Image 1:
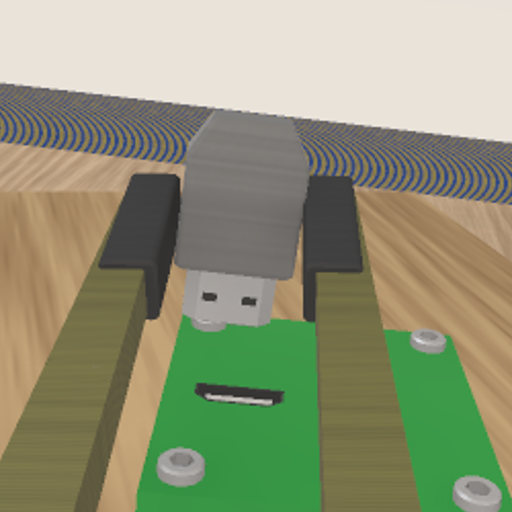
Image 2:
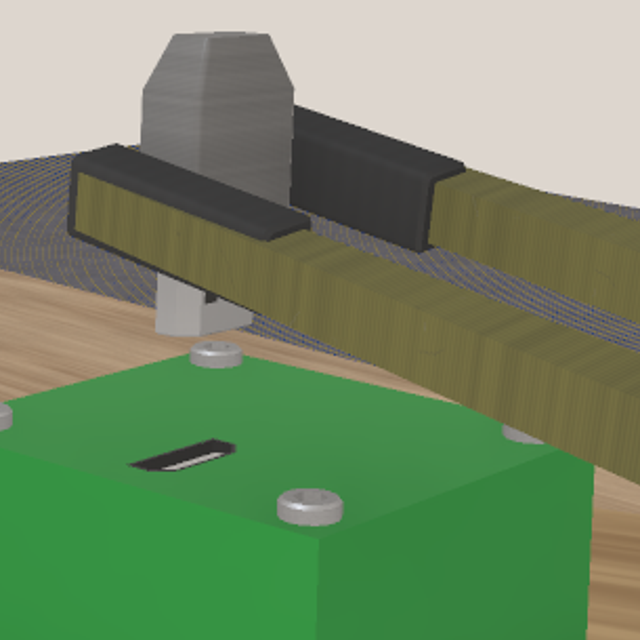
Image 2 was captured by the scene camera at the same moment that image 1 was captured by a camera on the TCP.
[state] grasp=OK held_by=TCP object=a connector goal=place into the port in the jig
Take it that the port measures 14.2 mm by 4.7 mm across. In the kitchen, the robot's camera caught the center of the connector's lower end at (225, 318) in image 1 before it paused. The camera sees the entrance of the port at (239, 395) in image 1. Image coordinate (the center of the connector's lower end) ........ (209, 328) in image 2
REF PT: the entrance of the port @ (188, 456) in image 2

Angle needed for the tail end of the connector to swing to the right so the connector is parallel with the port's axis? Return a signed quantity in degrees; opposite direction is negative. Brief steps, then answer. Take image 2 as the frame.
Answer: Bottom at (209, 328)
30 mm back along its center line: (220, 59)
If it were straight, that would be at (215, 60)
The difference has a component of 5.2 px to the right
At about 9.13 px/mm, that's 5.2 / 9.13 = 0.6 mm
Its tail end leans asin(0.6 / 30) = 1° that way, so its bottom points to the left
So: -1

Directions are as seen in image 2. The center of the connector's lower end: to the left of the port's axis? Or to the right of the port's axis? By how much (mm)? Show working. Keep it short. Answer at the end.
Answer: Bottom at (209, 328), port at (188, 456)
Gap along the axis ≈ 16.5 mm
Pushed straight in, it lands at (206, 472)
Its miss has a component of 18.2 px to the right
Scale that way ≈ 8.81 px/mm
Offset = 18.2 / 8.81 = 2.1 mm
So: 2.1 mm right

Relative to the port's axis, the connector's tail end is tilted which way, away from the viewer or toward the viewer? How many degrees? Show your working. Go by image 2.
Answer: Bottom at (209, 328)
30 mm back along its center line: (220, 59)
If it were straight, that would be at (215, 60)
The difference has a component of 1.4 px away from the viewer
At about 1.13 px/mm, that's 1.4 / 1.13 = 1.2 mm
Its tail end leans asin(1.2 / 30) = 2° that way, so its bottom points toward the viewer
So: 2° away

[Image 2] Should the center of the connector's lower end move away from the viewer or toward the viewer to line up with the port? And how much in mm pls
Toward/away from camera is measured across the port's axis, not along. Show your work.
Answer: Image 2: bottom at (209, 328), port at (188, 456)
Image 1: bottom at (225, 318), port at (239, 395)
Let g be the gap along the axis, d the offset away from image 2's camera, and s the offset to the right in image 2
s ≈ 2.1 mm
In image 2 it looks 14.1 mm out along the axis: 0.96 g + 0.28 d = 14.1
In image 1 it looks -3.3 mm across the axis (right is positive): 0.76 d + 0.65 s = -3.3
Solving: g = 16.5 mm, d = -6.1 mm
So: 6.1 mm away

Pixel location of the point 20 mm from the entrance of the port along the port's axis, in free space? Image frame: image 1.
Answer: (250, 286)

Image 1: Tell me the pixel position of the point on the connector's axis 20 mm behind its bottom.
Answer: (242, 198)

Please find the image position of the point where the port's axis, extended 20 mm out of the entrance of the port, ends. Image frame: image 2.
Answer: (192, 285)

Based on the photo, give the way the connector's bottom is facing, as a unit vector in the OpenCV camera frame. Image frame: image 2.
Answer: [-0.04, 0.99, 0.11]

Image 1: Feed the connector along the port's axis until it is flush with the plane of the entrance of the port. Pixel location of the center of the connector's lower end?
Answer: (217, 410)
